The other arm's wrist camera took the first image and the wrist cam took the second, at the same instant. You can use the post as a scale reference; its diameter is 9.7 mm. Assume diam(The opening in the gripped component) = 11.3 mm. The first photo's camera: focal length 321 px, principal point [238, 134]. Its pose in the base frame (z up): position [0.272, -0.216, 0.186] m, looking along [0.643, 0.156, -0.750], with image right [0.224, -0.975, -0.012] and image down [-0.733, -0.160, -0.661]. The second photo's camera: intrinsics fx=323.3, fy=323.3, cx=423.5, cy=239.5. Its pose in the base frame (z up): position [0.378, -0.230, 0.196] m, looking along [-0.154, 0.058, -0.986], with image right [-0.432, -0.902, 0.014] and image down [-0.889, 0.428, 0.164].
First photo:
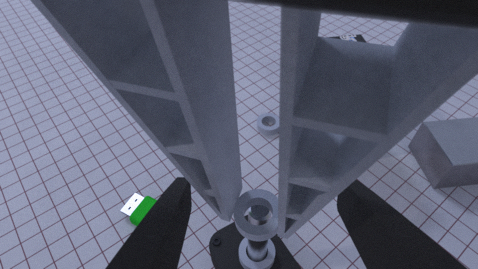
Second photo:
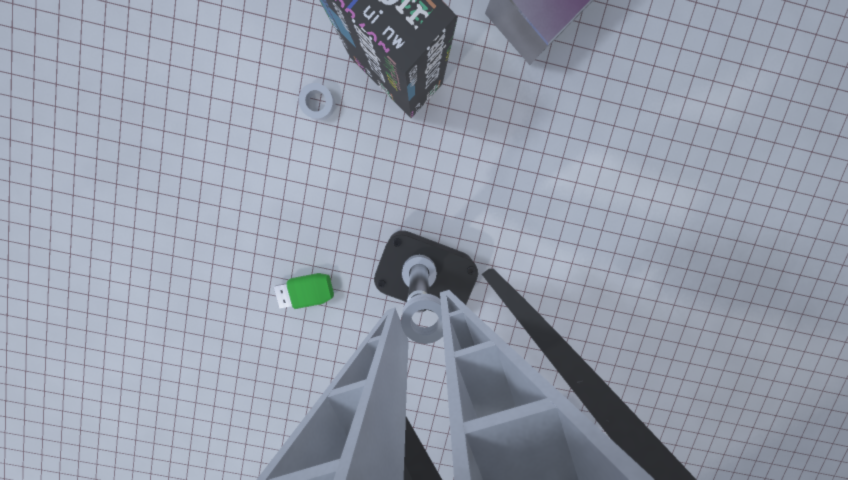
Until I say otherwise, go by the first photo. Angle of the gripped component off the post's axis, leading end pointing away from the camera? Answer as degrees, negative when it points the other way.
3

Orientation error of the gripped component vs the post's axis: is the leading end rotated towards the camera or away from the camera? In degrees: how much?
Away, 3°

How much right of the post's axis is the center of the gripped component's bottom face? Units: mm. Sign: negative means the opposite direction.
-0.5

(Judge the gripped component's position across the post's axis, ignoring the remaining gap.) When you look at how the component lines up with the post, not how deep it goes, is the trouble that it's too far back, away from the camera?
No
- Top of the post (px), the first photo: [260, 208]
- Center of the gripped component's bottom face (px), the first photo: [258, 218]
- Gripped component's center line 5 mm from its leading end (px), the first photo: [258, 212]
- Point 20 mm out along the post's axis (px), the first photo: [262, 181]
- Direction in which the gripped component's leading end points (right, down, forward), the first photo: [0.07, 0.62, 0.78]
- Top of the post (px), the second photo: [419, 302]
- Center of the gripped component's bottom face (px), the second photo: [425, 314]
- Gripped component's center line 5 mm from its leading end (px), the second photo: [425, 320]
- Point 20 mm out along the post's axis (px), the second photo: [419, 322]
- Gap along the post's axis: 1.8 mm
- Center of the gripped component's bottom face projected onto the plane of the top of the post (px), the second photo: [424, 313]
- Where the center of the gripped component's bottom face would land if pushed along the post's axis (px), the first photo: [258, 220]
